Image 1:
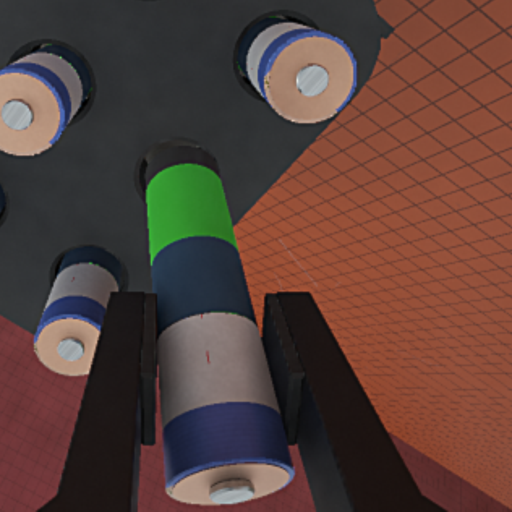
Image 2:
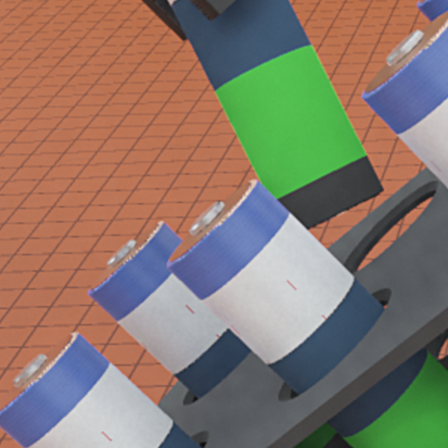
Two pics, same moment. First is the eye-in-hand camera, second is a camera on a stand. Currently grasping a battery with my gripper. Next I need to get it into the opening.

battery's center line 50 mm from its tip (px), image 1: (213, 376)
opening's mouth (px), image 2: (389, 227)
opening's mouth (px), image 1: (176, 177)

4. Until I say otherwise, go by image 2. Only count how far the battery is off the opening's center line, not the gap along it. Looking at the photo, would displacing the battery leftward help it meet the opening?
No
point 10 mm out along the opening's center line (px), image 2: (349, 187)
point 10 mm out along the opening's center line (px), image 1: (177, 193)
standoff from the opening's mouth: 7.9 mm
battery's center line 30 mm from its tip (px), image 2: (258, 58)

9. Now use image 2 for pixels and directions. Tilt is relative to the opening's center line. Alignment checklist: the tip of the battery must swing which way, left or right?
right

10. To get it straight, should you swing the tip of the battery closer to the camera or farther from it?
farther

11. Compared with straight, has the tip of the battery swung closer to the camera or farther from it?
closer
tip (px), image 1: (181, 172)
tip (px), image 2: (337, 215)
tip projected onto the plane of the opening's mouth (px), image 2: (369, 247)
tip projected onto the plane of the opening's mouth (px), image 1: (180, 161)
